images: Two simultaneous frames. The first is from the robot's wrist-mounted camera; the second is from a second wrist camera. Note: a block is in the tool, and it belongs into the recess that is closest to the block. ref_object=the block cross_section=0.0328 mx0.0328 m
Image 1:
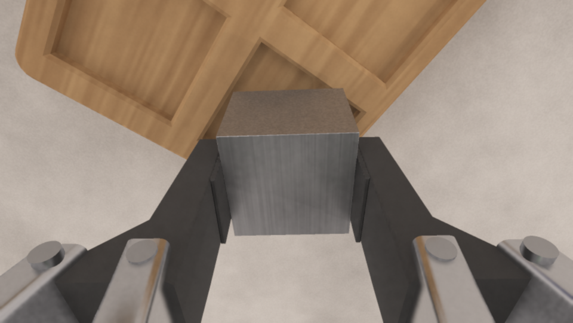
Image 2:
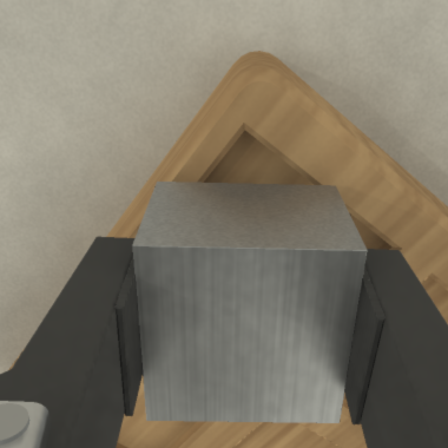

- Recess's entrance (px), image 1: [279, 127]
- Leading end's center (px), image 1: [289, 137]
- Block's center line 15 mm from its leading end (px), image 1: [289, 163]
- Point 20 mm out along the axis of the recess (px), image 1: [277, 158]
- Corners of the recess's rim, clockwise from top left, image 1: [261, 42], [361, 113], [293, 191], [201, 140]
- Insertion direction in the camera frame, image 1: [0.00, -0.53, 0.85]
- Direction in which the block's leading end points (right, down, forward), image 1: [0.01, -0.56, 0.83]
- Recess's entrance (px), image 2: [259, 263]
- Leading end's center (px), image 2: [243, 262]
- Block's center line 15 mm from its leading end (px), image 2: [245, 302]
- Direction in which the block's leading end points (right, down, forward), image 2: [-0.01, -0.49, 0.87]
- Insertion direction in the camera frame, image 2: [0.00, -0.53, 0.85]
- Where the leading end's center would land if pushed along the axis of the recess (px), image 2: [243, 253]
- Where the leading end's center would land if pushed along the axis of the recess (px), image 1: [289, 132]
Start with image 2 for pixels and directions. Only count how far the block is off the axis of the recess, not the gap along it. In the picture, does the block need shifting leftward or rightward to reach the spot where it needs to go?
It needs shifting rightward.
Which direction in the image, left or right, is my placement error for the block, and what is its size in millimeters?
Left, 3 mm
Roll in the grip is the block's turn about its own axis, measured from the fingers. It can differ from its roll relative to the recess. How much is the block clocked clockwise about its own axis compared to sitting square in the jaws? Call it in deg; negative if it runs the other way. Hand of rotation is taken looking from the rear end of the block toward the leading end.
-1
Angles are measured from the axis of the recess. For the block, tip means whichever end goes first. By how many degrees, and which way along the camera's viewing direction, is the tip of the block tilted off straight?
2° away from the camera
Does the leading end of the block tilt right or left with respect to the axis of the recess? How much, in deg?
1 deg left
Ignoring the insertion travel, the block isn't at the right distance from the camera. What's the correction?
Move it farther from the camera.
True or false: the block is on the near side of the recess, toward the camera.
True
